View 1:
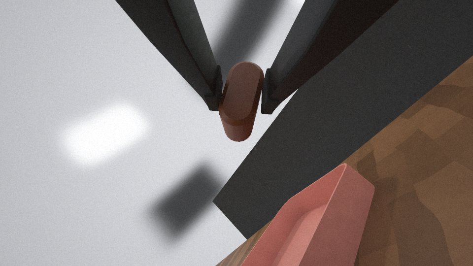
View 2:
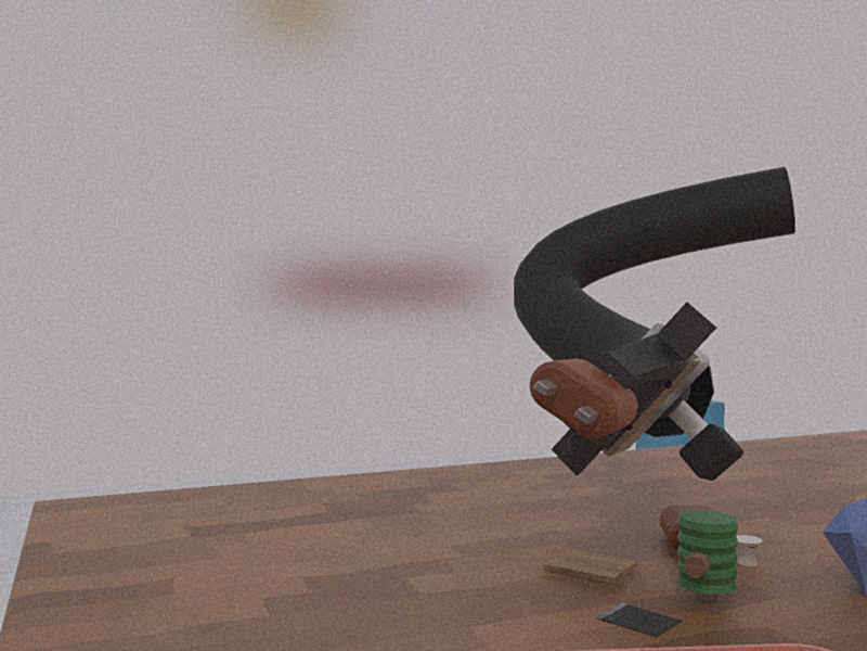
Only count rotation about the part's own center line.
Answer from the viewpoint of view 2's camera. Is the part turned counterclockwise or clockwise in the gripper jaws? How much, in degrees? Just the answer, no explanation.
counterclockwise, 11°

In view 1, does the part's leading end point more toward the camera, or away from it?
away

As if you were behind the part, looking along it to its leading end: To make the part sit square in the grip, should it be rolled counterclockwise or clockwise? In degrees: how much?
counterclockwise, 11°

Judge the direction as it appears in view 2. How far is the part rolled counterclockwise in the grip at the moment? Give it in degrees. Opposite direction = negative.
11

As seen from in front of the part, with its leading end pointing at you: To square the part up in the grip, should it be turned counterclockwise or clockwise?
clockwise
